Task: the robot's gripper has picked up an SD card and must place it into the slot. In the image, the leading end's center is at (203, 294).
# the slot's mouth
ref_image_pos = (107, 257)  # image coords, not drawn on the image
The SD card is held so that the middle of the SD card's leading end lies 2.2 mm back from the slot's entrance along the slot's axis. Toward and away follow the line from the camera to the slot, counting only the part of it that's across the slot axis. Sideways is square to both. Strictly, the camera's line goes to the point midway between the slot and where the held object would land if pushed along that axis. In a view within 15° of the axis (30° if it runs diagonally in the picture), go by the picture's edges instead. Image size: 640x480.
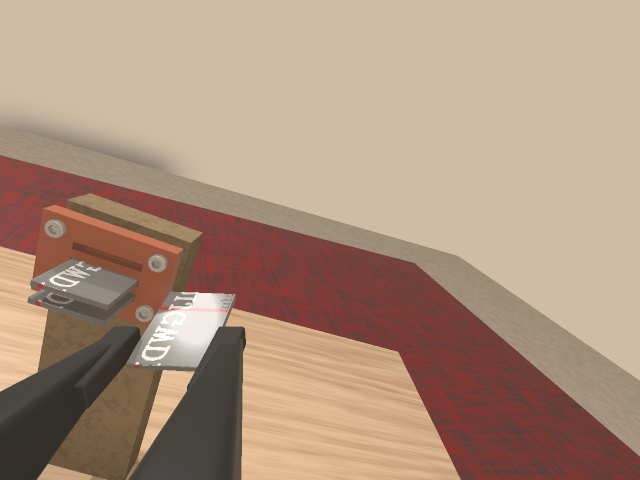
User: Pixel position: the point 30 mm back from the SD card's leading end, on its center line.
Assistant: (168, 362)
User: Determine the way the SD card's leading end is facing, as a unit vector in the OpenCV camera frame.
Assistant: [0.07, -0.55, 0.83]
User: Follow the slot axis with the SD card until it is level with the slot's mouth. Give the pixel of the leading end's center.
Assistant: (205, 292)
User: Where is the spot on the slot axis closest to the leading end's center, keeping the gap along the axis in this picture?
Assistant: (104, 259)
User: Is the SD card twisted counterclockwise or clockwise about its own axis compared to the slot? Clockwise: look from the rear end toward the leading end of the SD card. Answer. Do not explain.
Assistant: Counterclockwise
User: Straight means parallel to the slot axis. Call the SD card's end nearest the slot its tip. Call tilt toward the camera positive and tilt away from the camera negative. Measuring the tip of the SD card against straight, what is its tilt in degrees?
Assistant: +14°
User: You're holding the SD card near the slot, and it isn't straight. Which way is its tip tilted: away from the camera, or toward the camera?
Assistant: toward
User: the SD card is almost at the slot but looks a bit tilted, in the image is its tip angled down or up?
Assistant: its tip is angled up.
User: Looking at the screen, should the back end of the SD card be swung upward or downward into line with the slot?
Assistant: upward
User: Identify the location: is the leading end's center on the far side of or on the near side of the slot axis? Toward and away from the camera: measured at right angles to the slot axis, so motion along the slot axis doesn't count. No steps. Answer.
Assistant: Near side
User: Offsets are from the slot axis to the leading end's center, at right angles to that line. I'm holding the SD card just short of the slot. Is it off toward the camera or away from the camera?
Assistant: It's off toward the camera.
